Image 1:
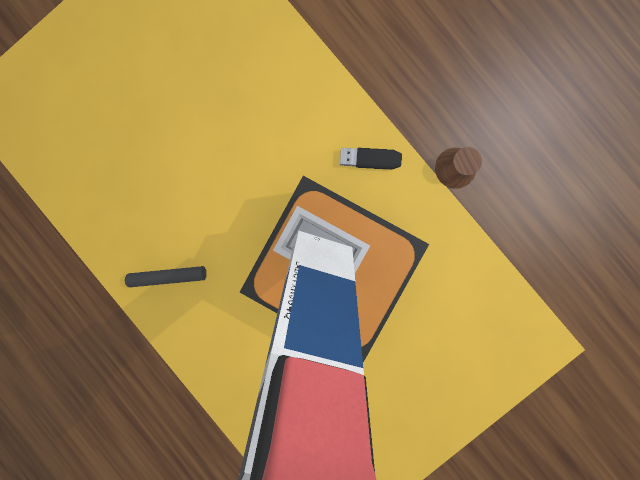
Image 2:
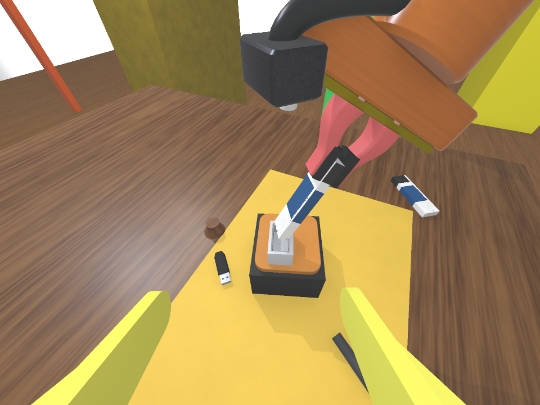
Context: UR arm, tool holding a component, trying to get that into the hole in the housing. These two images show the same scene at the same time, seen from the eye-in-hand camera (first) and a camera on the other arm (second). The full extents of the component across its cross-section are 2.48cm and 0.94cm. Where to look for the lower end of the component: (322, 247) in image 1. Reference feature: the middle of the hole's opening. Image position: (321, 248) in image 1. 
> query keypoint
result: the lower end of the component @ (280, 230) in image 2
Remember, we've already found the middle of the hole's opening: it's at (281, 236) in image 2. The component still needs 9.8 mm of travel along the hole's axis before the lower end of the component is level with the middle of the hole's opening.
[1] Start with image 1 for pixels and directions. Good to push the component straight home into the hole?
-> Not yet. Tilt the component's back end 31 degrees up in the image, pivoting on its tip. Twist it 9 degrees clockwise, as seen from its back end. Then guide it straight in.
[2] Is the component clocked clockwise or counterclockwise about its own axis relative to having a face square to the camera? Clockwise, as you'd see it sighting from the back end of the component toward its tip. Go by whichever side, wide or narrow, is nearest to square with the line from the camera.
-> clockwise
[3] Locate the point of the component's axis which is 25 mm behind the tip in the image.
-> (319, 283)
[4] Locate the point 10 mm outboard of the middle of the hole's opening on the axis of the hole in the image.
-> (320, 248)
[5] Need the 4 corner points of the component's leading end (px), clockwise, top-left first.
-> (298, 230), (352, 247), (344, 263), (292, 247)
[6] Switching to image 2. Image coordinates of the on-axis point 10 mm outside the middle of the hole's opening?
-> (281, 230)
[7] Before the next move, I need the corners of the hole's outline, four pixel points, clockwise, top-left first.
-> (274, 224), (289, 224), (288, 250), (272, 249)
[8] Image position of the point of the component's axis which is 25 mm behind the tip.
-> (293, 212)
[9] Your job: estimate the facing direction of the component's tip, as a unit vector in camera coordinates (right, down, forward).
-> [-0.47, 0.73, 0.49]
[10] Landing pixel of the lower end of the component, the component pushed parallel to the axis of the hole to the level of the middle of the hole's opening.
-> (280, 236)
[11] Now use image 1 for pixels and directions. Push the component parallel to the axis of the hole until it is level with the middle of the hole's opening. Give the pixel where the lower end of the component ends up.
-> (322, 246)
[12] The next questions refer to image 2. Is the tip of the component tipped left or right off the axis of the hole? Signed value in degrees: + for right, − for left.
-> -27
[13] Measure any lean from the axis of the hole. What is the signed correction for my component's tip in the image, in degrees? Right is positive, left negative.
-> 27°
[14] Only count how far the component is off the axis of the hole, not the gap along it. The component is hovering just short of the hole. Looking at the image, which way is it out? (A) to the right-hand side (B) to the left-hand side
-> B
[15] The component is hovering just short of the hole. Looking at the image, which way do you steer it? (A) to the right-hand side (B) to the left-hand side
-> A
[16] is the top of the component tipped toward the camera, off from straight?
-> no
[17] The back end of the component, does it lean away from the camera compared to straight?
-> Yes
